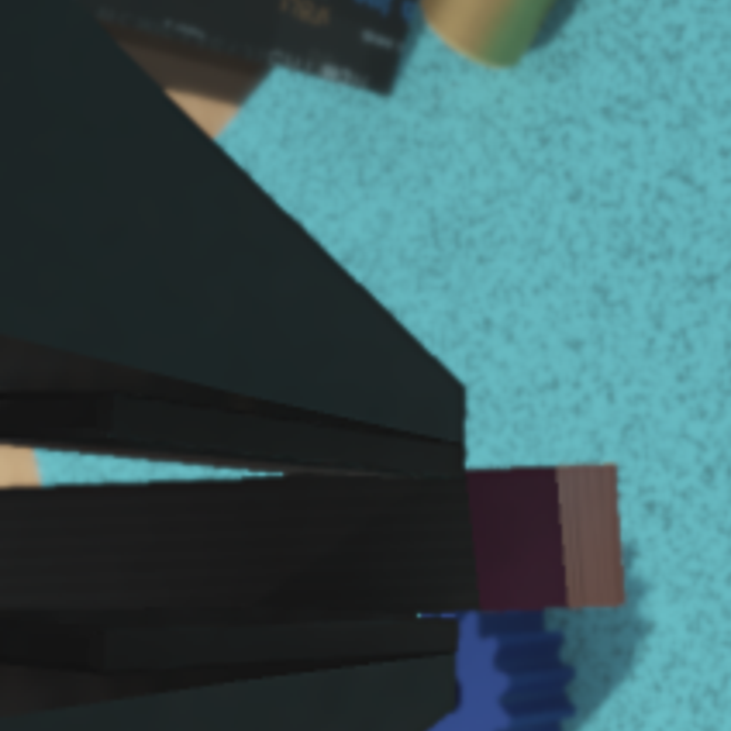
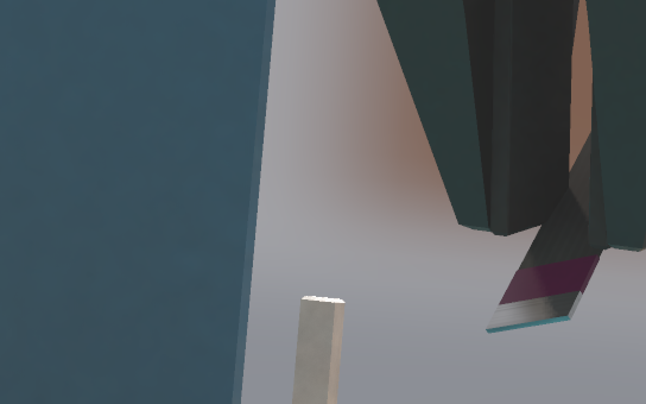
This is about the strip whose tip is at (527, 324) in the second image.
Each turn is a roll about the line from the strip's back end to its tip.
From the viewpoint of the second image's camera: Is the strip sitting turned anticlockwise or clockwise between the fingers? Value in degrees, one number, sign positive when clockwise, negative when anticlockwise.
-18
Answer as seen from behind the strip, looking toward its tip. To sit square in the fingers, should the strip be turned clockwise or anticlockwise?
Anticlockwise
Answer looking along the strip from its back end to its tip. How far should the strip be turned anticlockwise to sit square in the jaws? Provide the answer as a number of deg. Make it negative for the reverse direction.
18
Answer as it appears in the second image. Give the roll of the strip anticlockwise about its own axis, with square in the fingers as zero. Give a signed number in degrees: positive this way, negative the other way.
18
